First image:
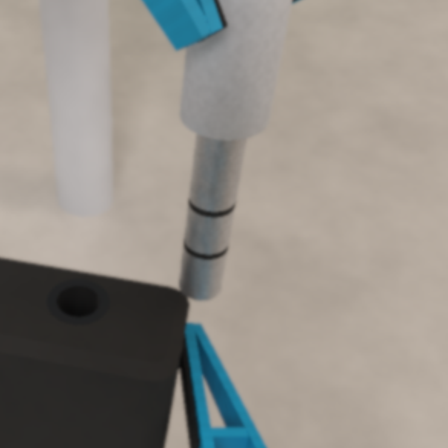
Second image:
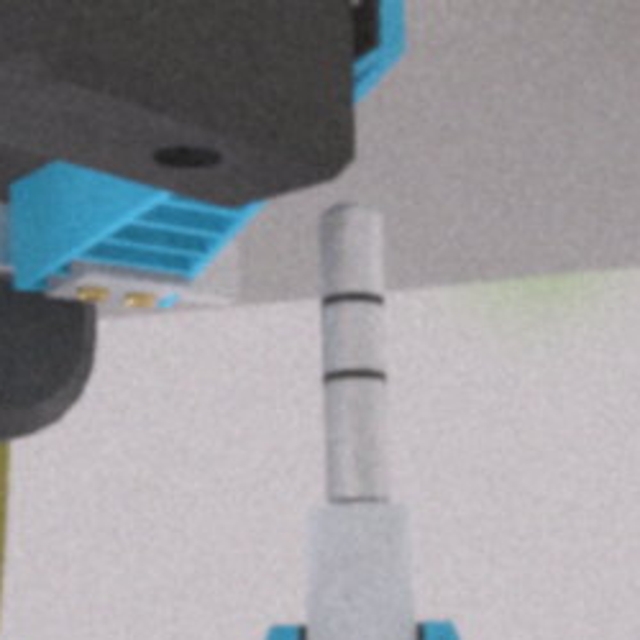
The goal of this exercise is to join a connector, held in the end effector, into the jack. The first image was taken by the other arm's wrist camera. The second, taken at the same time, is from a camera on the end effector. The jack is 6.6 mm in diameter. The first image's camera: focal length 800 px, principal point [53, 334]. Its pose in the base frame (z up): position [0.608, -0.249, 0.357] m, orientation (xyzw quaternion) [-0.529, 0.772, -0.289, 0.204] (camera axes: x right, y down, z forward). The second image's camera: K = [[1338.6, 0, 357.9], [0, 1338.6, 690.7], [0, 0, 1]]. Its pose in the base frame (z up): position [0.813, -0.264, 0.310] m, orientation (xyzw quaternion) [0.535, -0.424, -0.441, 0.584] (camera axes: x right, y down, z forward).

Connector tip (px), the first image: [199, 290]
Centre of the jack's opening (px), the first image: [78, 301]
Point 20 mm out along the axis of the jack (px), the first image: [80, 198]
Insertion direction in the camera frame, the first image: [0.01, 0.66, 0.75]
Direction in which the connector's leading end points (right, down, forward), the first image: [0.03, 0.69, 0.73]
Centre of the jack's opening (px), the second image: [187, 157]
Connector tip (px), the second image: [349, 209]
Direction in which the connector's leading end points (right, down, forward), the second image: [-0.03, -1.00, -0.03]
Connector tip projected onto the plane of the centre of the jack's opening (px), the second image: [349, 188]
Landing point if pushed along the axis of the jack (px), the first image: [197, 300]

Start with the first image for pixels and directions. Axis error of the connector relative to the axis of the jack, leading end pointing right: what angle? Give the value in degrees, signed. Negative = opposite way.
1

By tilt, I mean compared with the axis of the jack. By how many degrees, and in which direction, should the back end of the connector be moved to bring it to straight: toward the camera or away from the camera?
2°, toward the camera

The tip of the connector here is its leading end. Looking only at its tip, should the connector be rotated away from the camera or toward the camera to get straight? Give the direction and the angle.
Away from the camera, 2°

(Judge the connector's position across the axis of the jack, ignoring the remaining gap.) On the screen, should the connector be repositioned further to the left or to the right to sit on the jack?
It should be repositioned further to the left.

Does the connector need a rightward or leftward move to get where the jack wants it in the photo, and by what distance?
Leftward, 18 mm

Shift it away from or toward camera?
Toward

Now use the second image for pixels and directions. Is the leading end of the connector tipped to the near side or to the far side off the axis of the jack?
Far side

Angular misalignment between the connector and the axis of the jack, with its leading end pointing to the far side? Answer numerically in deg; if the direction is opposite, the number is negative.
2
